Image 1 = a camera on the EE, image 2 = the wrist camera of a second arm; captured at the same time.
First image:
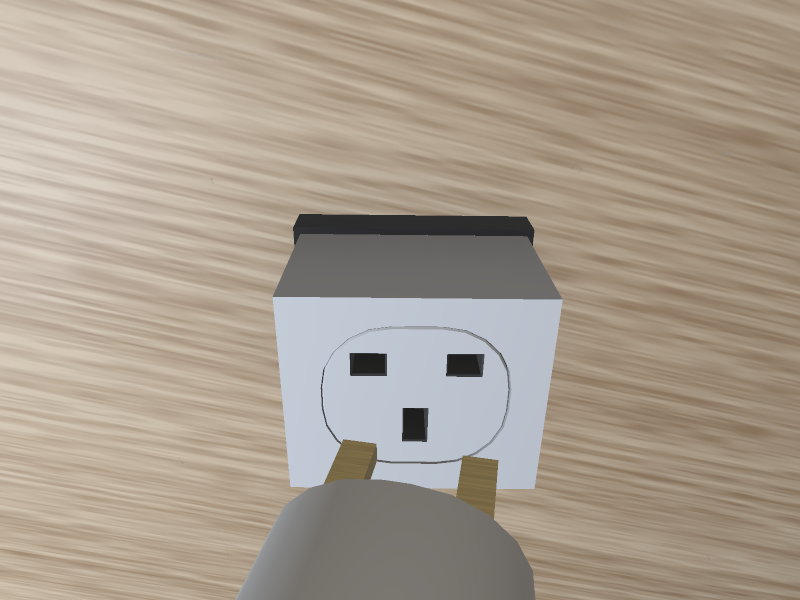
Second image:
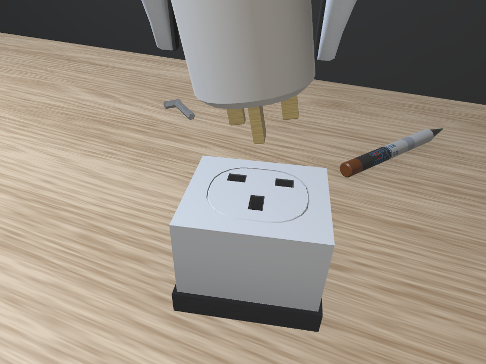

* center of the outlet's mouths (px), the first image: (415, 399)
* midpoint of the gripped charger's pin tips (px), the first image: (418, 495)
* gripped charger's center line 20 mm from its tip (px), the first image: (397, 586)
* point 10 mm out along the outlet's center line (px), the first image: (416, 426)
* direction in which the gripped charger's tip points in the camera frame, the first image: [0.20, -0.43, 0.88]
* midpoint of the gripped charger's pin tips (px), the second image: (262, 130)
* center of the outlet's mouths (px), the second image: (258, 192)
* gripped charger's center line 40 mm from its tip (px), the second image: (245, 19)
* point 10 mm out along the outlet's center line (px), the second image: (259, 173)
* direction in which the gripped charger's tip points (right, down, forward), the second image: [0.17, 0.83, 0.53]
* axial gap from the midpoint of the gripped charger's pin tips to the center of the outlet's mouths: 30 mm
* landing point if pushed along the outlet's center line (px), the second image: (257, 192)
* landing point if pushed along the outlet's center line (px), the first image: (414, 401)

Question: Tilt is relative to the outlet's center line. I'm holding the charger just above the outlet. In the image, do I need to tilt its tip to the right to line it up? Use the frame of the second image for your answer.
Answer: No

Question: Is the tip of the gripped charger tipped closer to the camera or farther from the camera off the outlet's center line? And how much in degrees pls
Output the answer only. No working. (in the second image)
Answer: closer, 1°

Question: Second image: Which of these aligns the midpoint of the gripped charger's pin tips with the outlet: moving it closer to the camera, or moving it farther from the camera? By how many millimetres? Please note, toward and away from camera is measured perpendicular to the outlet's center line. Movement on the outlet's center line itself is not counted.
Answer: 0 mm

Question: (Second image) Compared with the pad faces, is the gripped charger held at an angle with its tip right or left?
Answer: right

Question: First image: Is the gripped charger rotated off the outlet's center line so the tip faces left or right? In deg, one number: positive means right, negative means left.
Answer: 12

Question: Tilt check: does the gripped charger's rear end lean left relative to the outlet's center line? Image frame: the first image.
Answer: yes
